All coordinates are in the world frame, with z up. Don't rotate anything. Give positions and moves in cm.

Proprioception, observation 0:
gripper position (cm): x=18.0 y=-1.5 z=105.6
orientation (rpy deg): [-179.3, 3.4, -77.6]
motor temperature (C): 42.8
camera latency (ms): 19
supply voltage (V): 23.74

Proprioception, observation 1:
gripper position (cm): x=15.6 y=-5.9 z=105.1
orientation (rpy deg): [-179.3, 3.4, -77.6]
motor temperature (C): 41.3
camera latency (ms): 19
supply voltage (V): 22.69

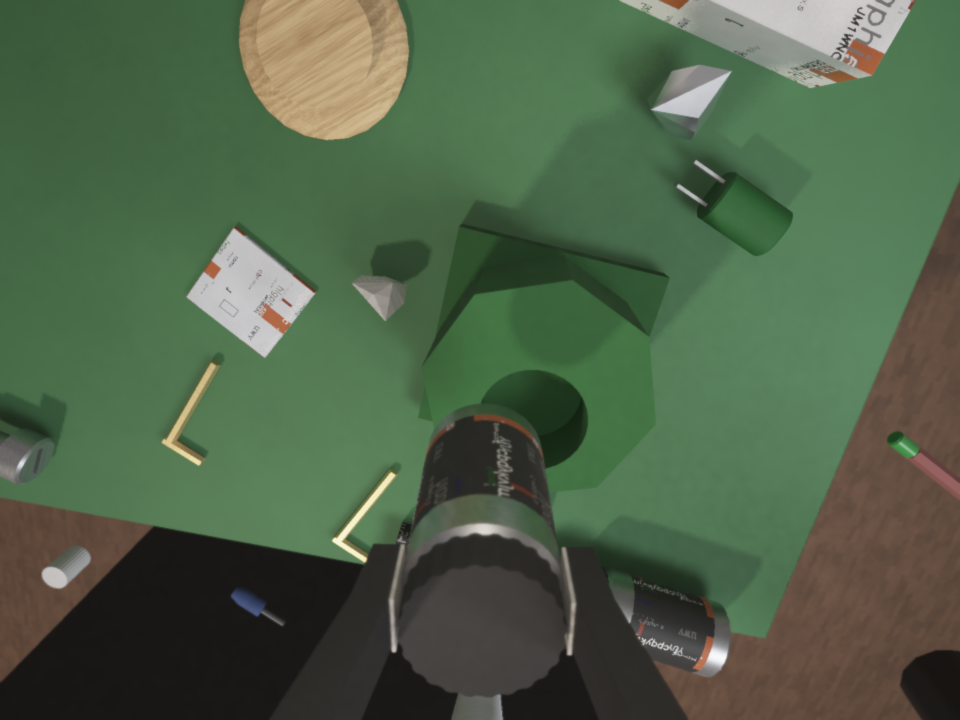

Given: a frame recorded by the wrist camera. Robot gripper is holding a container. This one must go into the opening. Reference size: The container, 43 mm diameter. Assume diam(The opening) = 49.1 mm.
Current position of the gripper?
x=15.6 y=-5.9 z=105.1

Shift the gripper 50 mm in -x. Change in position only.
x=-5.0 y=0.0 z=0.0
